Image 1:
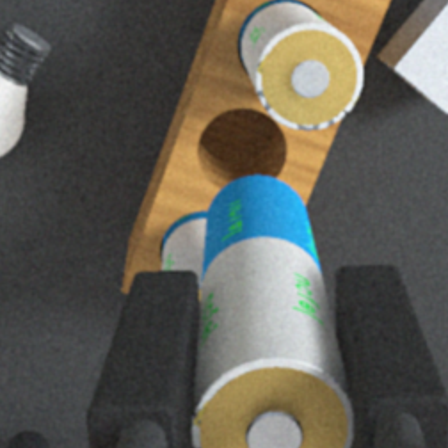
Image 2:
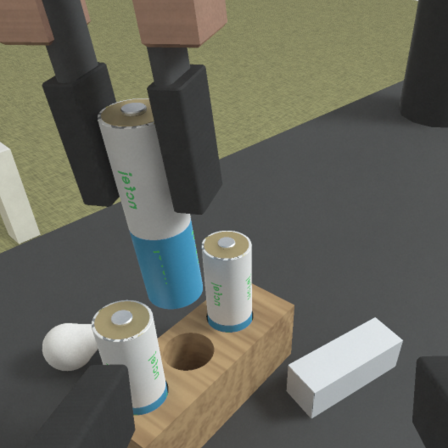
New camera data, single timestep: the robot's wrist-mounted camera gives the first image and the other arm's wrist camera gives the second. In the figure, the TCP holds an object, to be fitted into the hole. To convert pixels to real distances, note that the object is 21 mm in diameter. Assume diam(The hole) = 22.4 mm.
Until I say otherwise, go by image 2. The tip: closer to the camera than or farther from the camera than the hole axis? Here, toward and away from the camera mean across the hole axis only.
Closer
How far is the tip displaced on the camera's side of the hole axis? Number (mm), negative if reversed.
3.6
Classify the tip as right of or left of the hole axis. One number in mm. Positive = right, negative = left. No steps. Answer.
-1.9
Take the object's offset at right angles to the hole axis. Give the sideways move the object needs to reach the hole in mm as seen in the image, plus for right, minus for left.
+1.9 mm
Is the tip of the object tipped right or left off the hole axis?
Right
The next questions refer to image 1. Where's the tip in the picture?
[256, 222]
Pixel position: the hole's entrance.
[242, 151]
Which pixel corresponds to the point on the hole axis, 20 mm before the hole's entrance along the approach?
[249, 176]
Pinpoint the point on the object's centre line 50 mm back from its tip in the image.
[267, 349]
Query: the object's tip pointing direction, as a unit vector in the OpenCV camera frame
[-0.06, -0.33, 0.94]
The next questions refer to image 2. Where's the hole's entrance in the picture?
[188, 351]
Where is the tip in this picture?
[175, 290]
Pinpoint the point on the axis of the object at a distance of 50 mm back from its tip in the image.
[148, 173]
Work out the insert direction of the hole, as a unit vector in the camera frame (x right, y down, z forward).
[-0.04, 0.73, 0.68]
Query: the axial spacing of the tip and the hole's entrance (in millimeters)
39.1 mm
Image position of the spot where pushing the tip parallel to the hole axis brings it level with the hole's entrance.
[185, 357]
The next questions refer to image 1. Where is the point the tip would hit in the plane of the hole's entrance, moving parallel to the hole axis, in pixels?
[243, 167]
